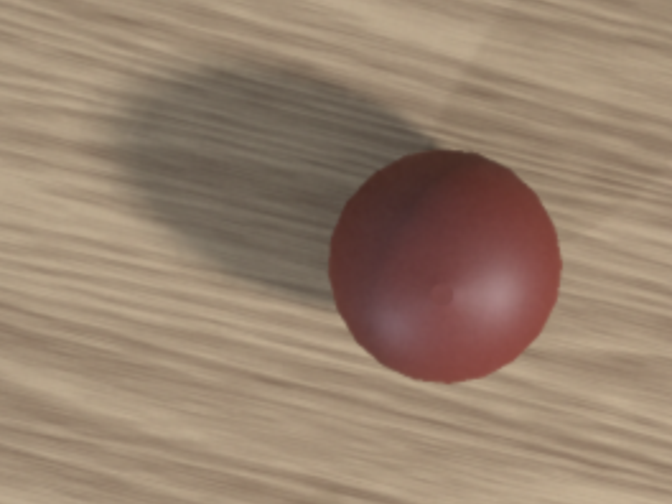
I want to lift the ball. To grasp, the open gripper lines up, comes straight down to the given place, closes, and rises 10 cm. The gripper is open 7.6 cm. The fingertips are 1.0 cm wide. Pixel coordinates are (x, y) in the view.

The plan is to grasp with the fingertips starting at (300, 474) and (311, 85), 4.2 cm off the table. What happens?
The fingers miss it, and close on air.
